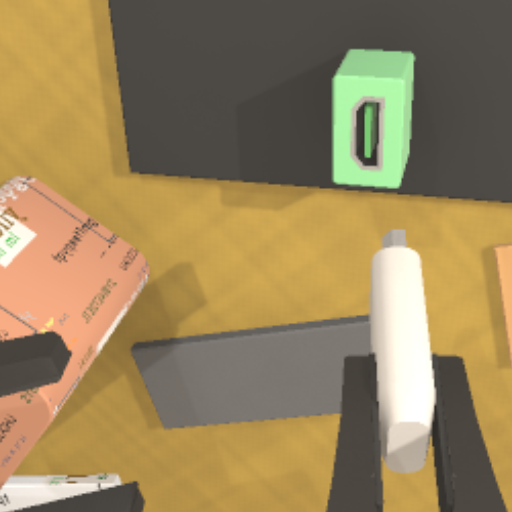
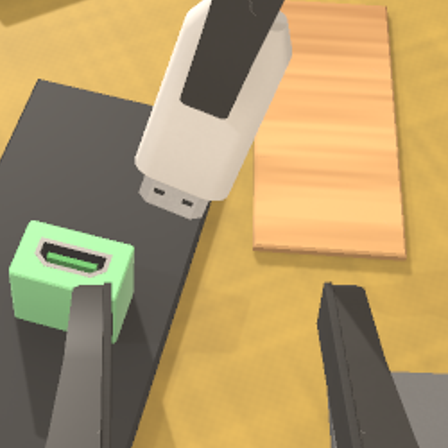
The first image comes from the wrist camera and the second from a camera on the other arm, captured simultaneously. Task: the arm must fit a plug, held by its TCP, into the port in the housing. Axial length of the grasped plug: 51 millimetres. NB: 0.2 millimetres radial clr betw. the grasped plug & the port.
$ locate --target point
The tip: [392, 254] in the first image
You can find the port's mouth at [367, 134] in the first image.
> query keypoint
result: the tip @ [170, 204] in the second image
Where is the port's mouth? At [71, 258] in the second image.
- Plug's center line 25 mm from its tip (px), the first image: [398, 340]
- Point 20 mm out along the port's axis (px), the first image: [352, 172]
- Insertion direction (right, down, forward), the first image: [0.18, -0.54, 0.82]
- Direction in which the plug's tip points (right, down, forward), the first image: [0.00, -0.70, 0.71]
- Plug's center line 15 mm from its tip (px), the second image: [191, 153]
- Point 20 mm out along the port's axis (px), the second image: [69, 204]
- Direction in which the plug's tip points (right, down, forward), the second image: [-0.24, 0.64, 0.73]
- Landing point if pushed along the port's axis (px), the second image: [166, 250]
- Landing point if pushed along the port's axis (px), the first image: [401, 218]

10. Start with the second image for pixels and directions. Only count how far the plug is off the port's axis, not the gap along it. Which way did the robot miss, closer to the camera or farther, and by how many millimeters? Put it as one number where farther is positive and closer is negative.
+2 mm

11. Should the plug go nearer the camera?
Yes

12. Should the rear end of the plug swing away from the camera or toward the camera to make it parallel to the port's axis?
Toward

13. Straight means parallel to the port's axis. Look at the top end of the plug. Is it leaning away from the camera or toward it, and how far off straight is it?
Away from the camera, 7 degrees

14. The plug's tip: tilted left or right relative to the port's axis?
Left

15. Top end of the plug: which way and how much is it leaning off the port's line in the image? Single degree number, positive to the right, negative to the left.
13°

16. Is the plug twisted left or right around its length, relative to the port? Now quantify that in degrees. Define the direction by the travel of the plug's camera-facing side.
Left, 1 degree

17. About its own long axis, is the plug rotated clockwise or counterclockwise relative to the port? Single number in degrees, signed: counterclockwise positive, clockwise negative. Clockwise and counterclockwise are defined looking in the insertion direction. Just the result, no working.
-1

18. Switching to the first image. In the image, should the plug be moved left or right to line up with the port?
Left

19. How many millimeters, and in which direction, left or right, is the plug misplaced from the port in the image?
13 mm, right
